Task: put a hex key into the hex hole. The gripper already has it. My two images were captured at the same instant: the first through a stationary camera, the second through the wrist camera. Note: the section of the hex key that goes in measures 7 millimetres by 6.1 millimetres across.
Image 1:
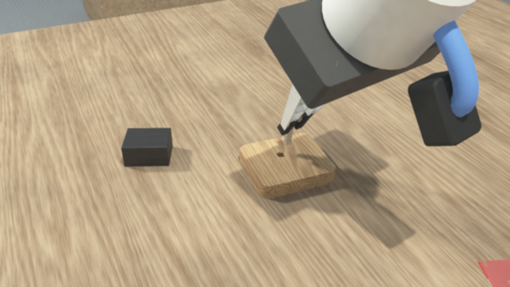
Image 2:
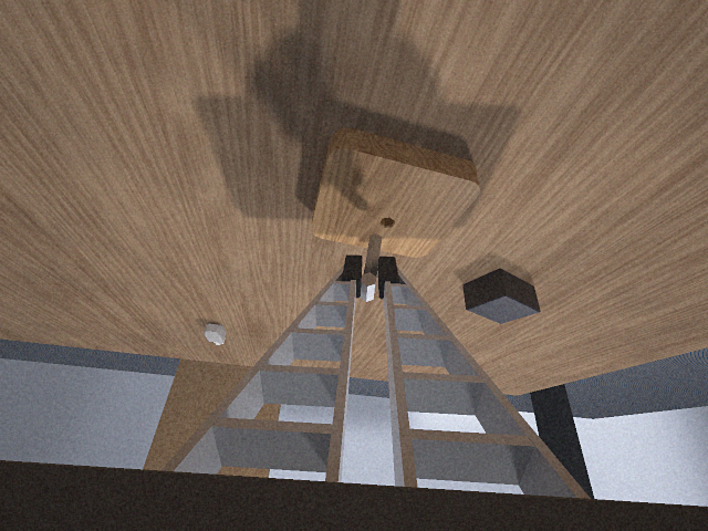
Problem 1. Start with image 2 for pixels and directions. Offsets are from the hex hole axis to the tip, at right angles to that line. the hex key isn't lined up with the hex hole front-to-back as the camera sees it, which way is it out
forward, toward the camera
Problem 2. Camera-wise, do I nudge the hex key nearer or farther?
farther
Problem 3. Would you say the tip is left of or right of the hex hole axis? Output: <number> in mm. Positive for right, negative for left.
-5.5
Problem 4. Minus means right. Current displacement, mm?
5.5 mm
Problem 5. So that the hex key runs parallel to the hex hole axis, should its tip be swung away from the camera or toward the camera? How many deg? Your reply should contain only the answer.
toward, 2°
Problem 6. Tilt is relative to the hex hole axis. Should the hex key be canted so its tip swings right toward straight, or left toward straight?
Left
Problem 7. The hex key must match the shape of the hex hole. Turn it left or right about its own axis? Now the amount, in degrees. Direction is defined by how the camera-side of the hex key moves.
Can't tell exactly from this view: somewhere between 11° right and 42° right. A closer look or another angle would help.
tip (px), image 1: (287, 143)
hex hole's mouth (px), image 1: (281, 154)
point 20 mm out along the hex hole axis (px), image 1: (281, 135)
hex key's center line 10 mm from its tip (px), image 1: (288, 133)
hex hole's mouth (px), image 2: (387, 222)
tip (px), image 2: (376, 237)
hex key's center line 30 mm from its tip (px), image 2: (367, 289)
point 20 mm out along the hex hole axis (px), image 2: (386, 254)
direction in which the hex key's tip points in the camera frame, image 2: [0.16, -0.83, 0.53]
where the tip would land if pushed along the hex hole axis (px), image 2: (376, 220)
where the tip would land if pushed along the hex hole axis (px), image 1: (286, 153)
